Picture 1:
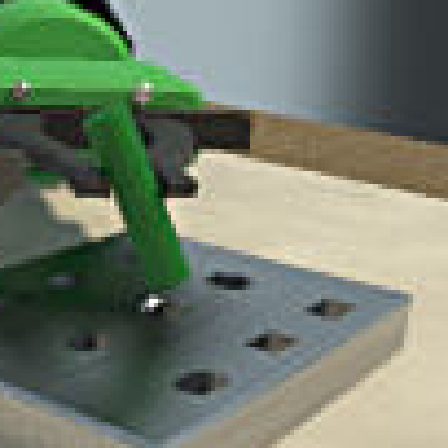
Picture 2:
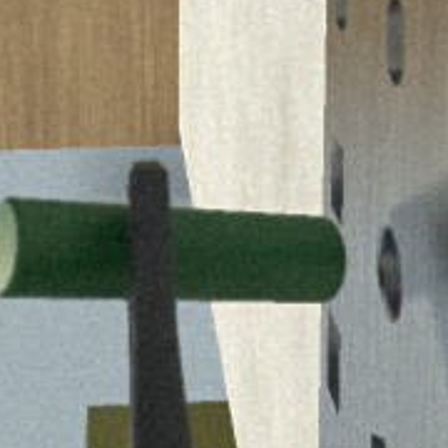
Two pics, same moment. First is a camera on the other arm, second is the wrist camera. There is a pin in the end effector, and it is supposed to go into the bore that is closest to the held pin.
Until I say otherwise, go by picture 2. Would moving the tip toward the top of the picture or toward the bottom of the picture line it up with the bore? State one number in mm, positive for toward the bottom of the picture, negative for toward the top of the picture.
+1.7

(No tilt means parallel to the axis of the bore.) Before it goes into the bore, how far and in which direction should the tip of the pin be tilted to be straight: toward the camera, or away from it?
25° toward the camera

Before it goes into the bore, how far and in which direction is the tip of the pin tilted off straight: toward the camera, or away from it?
25° away from the camera

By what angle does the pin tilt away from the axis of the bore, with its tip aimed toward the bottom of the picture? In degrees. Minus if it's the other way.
+3

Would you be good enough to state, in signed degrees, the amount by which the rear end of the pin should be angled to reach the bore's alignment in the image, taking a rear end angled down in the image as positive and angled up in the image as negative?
+3°

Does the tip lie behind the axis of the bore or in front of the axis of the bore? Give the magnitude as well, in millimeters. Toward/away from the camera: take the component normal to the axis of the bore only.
behind, 1.0 mm

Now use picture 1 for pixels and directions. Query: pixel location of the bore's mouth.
(164, 309)

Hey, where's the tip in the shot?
(171, 281)

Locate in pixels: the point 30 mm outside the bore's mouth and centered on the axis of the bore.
(176, 181)

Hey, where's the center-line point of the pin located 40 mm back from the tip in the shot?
(105, 116)

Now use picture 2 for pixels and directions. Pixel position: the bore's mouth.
(388, 272)

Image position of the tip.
(323, 259)

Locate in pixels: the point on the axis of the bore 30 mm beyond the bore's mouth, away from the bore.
(137, 280)

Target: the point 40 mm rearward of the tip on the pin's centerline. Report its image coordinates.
(8, 247)

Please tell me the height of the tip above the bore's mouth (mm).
7.5 mm

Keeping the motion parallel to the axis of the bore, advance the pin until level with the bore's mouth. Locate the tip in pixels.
(385, 257)

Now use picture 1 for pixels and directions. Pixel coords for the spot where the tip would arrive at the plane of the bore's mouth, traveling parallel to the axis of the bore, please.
(168, 312)

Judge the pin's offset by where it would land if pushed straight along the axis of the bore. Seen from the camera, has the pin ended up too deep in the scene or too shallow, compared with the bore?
Too shallow

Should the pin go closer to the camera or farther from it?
Farther
